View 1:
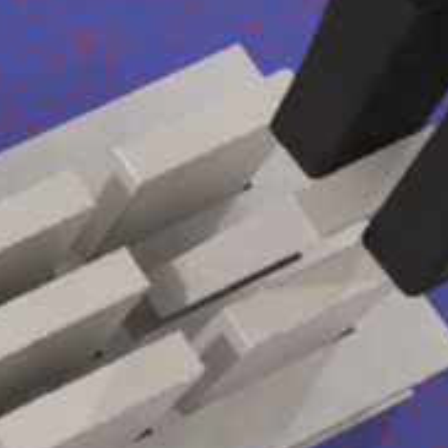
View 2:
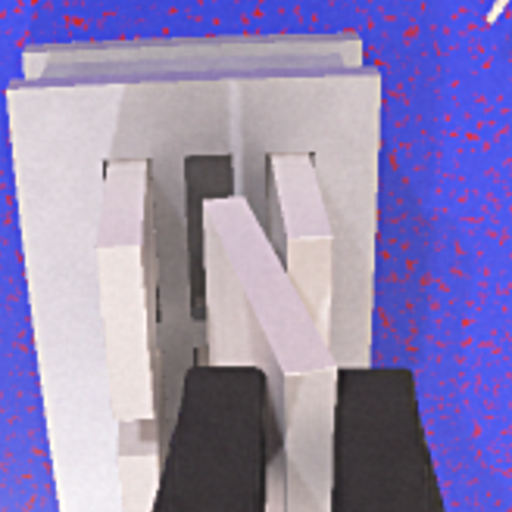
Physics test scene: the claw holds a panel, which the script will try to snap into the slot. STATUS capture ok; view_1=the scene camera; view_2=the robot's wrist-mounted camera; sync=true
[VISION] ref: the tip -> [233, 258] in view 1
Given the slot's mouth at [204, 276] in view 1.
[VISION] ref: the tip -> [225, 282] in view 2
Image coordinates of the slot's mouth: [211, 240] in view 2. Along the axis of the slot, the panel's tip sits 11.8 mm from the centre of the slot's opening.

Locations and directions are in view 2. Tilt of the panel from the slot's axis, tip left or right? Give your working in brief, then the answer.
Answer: Tip at [225, 282]
30 mm back along its center line: [277, 399]
If it were straight, that would be at [236, 404]
The difference has a component of 41.1 px right
At about 8.53 px/mm, that's 41.1 / 8.53 = 4.8 mm
Its back end leans asin(4.8 / 30) = 9° that way, so its tip points left
Answer: Left

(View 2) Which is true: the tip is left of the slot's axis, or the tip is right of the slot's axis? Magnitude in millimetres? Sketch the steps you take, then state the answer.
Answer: Tip at [225, 282], slot at [211, 240]
Gap along the axis ≈ 11.8 mm
Pushed straight in, it lands at [222, 245]
Its miss has a component of 10.4 px right
Scale that way ≈ 6.7 px/mm
Offset = 10.4 / 6.7 = 1.6 mm
Answer: 1.6 mm right

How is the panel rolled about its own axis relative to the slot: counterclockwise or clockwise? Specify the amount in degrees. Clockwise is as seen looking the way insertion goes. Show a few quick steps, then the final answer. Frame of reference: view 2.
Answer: Across its tip, its midline runs from [205, 285] to [244, 280]
Matched to the slot, that would run from [205, 285] to [244, 280]
So it's rolled about 0°
Answer: 0°

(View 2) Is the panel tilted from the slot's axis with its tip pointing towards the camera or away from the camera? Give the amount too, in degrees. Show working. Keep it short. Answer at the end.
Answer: Tip at [225, 282]
30 mm back along its center line: [277, 399]
If it were straight, that would be at [236, 404]
The difference has a component of 0.1 px towards the camera
At about 6.94 px/mm, that's 0.1 / 6.94 = 0.0 mm
Its back end leans asin(0.0 / 30) = 0° that way
Answer: 0°

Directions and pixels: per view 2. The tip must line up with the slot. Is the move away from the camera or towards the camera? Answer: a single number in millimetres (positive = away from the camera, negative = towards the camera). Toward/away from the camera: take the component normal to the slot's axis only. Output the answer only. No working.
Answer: -0.9

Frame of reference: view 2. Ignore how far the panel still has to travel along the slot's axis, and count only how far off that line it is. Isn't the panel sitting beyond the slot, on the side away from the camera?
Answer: Yes

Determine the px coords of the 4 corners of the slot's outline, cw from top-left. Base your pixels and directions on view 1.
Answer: [104, 296], [273, 214], [303, 257], [133, 340]

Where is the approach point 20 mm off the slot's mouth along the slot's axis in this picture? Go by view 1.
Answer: [252, 222]

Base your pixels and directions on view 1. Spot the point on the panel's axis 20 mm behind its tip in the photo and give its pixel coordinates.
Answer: [302, 222]

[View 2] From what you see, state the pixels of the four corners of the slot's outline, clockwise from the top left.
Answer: [183, 156], [233, 154], [237, 319], [191, 321]

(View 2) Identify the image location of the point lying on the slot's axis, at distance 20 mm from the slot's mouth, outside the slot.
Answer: [216, 307]

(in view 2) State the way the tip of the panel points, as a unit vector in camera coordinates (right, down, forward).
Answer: [-0.26, -0.46, 0.85]

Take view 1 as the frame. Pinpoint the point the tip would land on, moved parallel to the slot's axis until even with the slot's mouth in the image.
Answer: [206, 289]

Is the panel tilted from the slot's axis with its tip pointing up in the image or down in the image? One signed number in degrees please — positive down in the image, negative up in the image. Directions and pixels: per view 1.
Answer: -8

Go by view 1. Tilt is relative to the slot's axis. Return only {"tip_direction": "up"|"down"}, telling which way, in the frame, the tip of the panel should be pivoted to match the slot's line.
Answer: {"tip_direction": "down"}
